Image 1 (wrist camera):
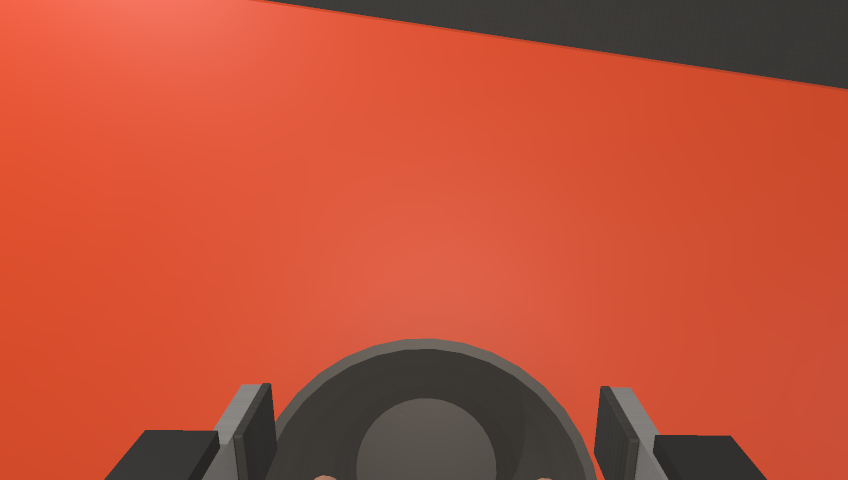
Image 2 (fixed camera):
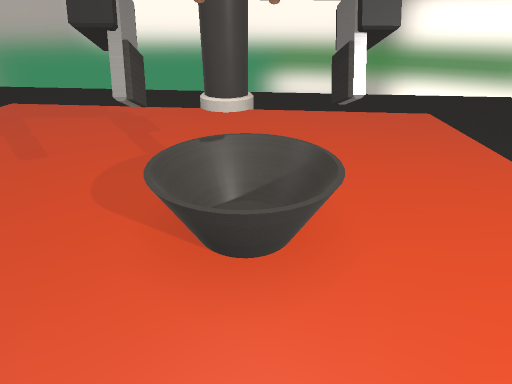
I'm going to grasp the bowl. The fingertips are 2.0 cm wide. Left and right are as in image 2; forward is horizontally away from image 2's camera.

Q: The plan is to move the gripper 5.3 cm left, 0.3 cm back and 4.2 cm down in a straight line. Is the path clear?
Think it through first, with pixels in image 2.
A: Path of the gripper's tip: (242, 102) to (129, 195)
Height above the table: 9.2 cm to 5.0 cm
Nothing is in the way.
Answer: Yes
